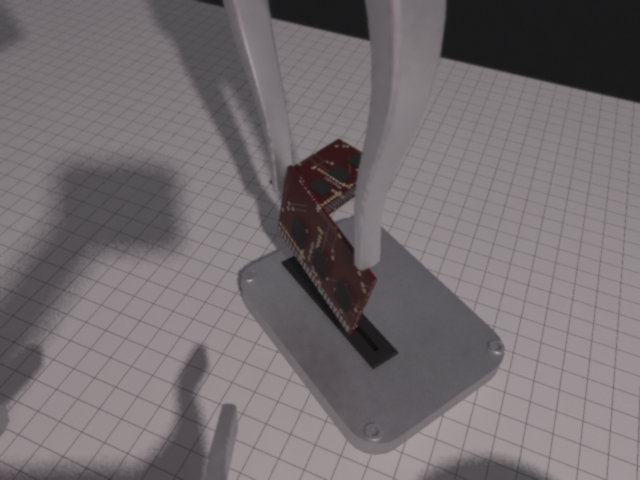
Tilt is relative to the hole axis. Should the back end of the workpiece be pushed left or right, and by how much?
Left, 7°
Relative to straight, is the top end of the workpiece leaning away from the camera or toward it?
It leans 8 degrees toward the camera.
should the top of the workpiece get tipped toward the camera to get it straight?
no
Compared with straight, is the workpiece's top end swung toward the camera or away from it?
The top end is swung toward the camera.
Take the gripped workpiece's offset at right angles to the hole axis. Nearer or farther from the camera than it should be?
nearer
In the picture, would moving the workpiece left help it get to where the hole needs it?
No
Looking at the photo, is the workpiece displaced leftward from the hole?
Yes
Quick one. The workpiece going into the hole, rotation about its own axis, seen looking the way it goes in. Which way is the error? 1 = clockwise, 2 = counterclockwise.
1
